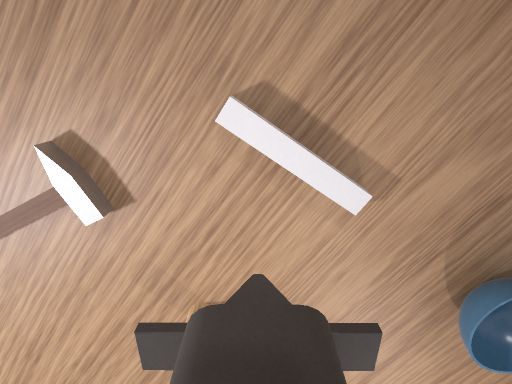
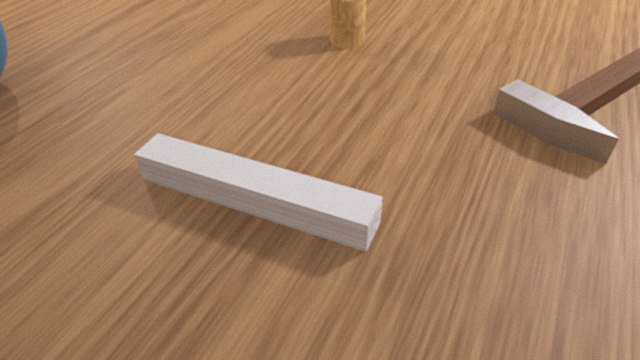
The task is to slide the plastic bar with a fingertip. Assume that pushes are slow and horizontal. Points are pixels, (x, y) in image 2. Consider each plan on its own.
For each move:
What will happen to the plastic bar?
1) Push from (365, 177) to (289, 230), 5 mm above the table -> It slides, and turns clockwise by about 25° (seen from above).
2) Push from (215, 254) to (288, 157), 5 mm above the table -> It slides, and turns counterclockwise by about 35° (seen from above).
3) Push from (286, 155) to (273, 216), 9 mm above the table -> It slides, and turns clockwise by about 20° (seen from above).
